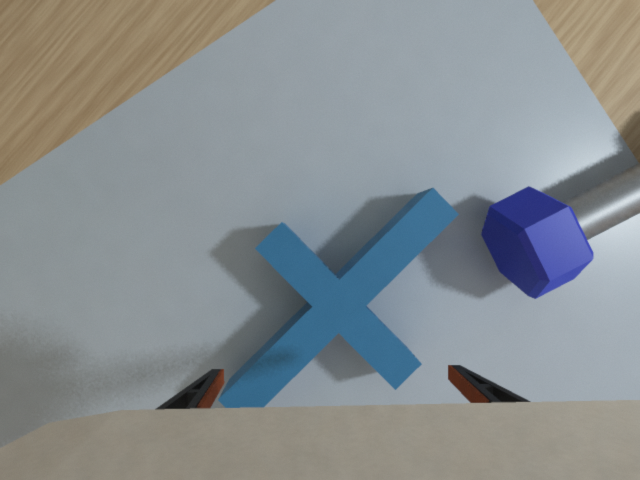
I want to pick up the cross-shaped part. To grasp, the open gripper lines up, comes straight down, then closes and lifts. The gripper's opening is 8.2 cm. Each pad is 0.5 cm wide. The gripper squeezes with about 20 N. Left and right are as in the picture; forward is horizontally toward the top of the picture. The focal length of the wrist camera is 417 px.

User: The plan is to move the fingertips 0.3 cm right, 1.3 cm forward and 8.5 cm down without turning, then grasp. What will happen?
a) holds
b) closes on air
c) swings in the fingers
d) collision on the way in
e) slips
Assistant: a

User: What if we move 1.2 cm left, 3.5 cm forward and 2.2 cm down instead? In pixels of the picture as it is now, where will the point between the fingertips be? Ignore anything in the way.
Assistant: [305, 273]

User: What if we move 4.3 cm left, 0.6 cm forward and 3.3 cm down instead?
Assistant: [233, 336]
